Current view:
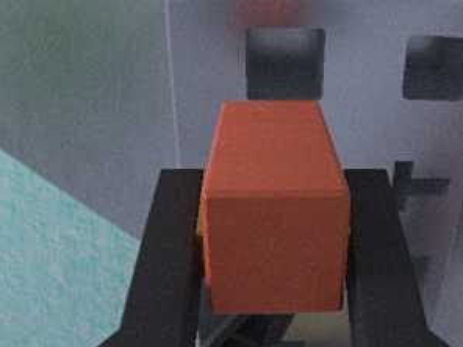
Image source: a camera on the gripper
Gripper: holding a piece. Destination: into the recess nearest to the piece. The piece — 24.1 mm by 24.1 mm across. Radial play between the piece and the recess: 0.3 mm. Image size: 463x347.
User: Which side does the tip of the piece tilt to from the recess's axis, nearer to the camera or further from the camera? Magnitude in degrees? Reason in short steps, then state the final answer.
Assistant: If it were straight, the piece would be seen about 28° from end-on
It's seen about 20° from end-on
Its rear end leans 28 - 20 = 8° nearer to the camera, so its tip points further from the camera
So: 8° further

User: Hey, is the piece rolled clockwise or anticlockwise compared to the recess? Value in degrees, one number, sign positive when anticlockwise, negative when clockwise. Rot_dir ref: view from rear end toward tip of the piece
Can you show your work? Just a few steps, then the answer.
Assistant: Across its tip, its midline runs from (227, 146) to (314, 145)
Matched to the recess, that would run from (227, 146) to (314, 146)
So it's rolled about 0°
So: 0

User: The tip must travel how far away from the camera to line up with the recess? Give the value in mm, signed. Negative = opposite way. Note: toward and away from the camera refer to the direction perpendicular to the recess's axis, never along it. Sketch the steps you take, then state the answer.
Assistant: Tip at (271, 146), recess at (284, 65)
Gap along the axis ≈ 43.3 mm
Pushed straight in, it lands at (271, 81)
Its miss has a component of 16.5 px further from the camera
Scale that way ≈ 2.91 px/mm
Offset = 16.5 / 2.91 = 5.7 mm
So: -5.7

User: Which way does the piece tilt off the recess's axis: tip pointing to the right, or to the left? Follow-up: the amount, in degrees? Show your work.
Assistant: Tip at (271, 146)
50 mm back along its center line: (275, 242)
If it were straight, that would be at (270, 277)
The difference has a component of 6.0 px to the right
At about 5.61 px/mm, that's 6.0 / 5.61 = 1.1 mm
Its rear end leans asin(1.1 / 50) = 1° that way, so its tip points to the left
So: 1° left

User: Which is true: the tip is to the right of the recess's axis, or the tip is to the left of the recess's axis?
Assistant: left

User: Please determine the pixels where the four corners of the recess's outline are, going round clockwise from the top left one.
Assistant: (245, 27), (325, 28), (322, 101), (246, 100)

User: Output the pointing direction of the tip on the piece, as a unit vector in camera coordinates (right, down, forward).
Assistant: [-0.02, -0.41, 0.91]
